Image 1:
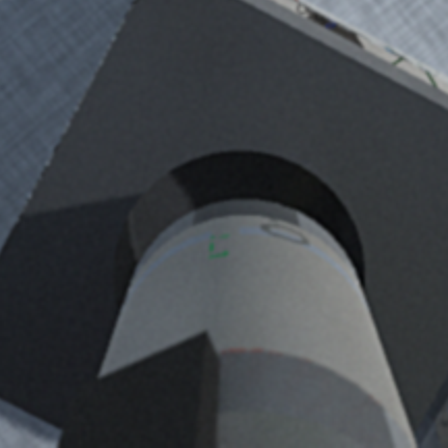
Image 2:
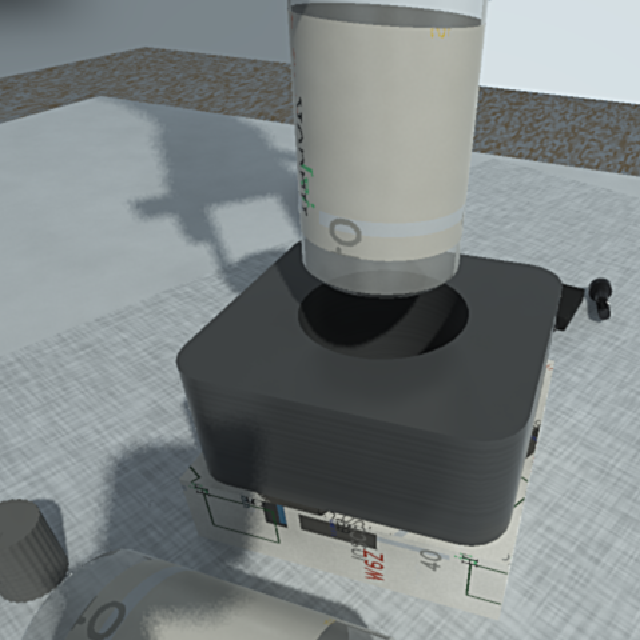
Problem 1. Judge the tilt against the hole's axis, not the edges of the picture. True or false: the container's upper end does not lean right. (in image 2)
false
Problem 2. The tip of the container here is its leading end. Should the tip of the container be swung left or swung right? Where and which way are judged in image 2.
It should be swung right.
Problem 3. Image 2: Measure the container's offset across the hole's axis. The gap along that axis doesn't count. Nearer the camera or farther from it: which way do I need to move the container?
Farther from it.
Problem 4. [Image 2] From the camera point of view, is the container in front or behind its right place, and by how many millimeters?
In front, 1 mm
